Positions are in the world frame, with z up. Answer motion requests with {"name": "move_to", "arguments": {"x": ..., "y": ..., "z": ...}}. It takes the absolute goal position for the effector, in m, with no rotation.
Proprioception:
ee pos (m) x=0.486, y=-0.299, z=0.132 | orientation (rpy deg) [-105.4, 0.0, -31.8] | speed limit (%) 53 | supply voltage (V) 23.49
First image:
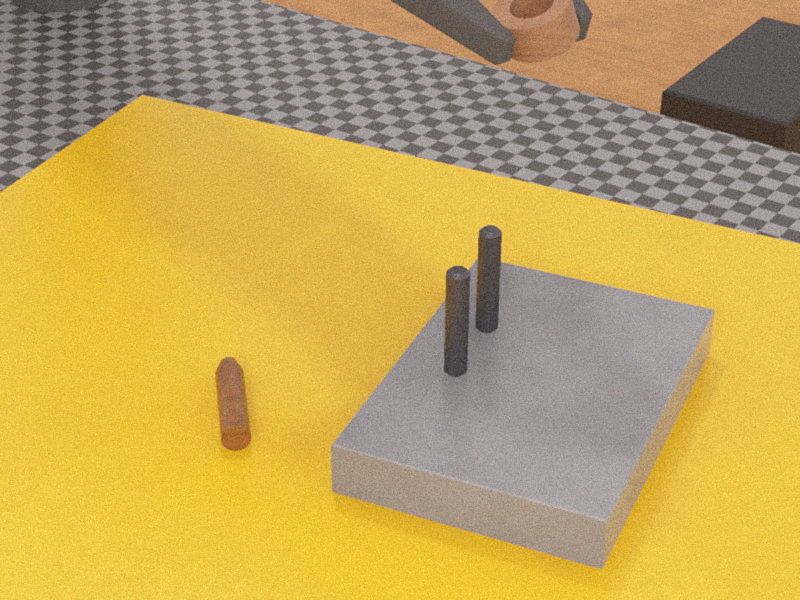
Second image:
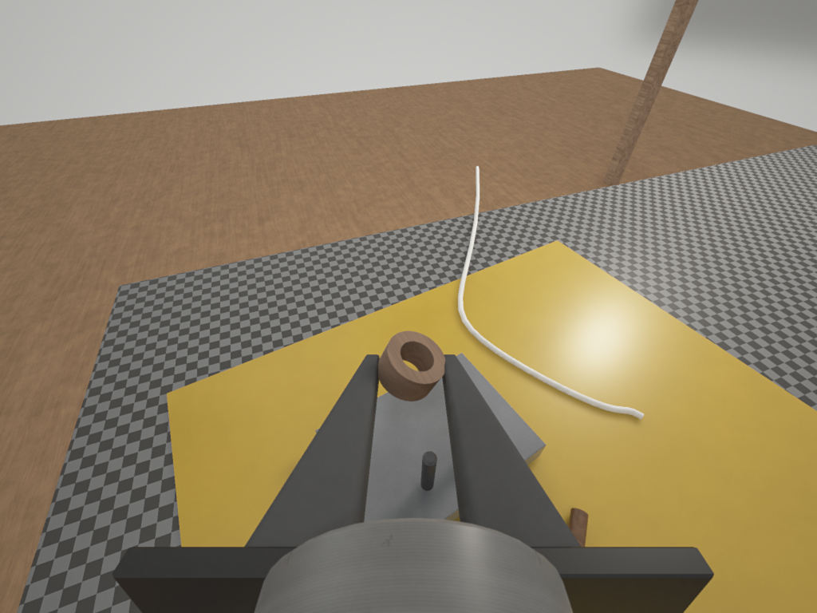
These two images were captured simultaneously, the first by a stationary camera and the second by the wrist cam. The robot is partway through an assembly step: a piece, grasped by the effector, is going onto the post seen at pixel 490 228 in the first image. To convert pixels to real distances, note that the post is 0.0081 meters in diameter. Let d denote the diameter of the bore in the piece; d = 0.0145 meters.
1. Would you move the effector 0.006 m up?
{"name": "move_to", "arguments": {"x": 0.486, "y": -0.299, "z": 0.138}}
